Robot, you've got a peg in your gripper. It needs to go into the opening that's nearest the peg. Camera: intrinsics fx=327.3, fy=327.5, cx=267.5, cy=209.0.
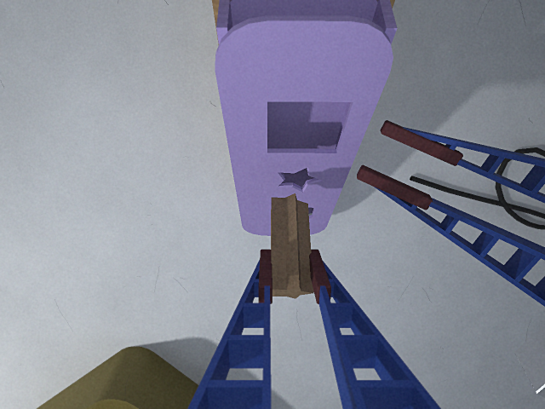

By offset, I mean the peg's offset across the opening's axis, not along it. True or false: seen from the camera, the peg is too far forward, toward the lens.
True

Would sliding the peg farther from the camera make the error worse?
No

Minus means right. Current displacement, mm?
5.1 mm

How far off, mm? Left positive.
5.1 mm

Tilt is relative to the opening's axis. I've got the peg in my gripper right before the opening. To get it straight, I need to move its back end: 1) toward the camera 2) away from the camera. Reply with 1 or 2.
2
